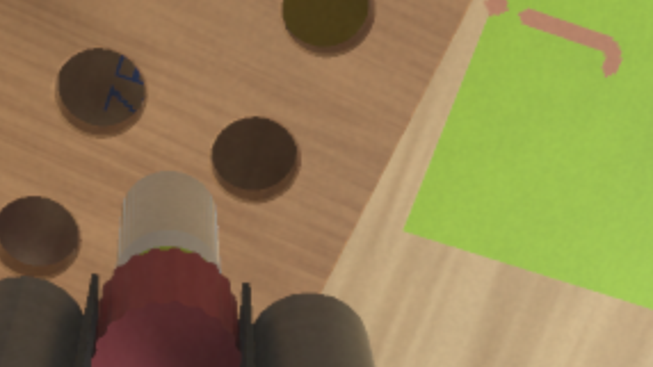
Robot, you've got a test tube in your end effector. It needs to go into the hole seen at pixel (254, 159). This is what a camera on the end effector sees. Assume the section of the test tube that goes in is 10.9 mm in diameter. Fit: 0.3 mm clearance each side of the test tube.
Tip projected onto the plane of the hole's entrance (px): [173, 154]
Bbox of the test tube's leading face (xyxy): [126, 172, 211, 251]
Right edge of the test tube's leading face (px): [211, 211]
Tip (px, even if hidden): [168, 212]

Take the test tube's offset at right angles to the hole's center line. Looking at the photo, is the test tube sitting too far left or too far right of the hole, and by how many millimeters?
Too far left, 10.4 mm

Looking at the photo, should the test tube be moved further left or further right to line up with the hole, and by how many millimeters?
Further right, 10.4 mm
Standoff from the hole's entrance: 21.8 mm

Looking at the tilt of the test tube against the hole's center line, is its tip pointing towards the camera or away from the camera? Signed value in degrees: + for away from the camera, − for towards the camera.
-1

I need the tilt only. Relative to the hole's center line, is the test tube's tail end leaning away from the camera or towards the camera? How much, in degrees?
Away, 1°
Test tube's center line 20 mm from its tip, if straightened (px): [163, 280]
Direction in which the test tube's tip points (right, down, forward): [-0.07, -0.35, 0.93]
